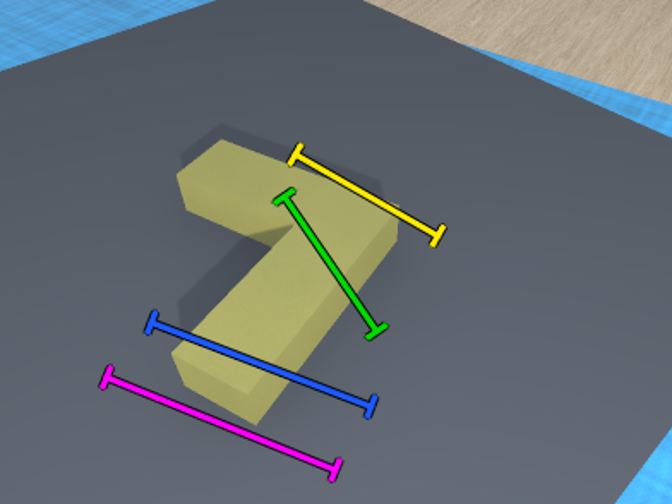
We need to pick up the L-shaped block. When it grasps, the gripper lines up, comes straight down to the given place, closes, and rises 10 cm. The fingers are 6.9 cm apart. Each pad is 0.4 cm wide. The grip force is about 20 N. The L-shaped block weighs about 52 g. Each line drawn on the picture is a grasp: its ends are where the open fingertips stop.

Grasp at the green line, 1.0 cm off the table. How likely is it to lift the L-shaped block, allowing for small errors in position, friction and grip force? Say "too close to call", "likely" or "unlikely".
unlikely
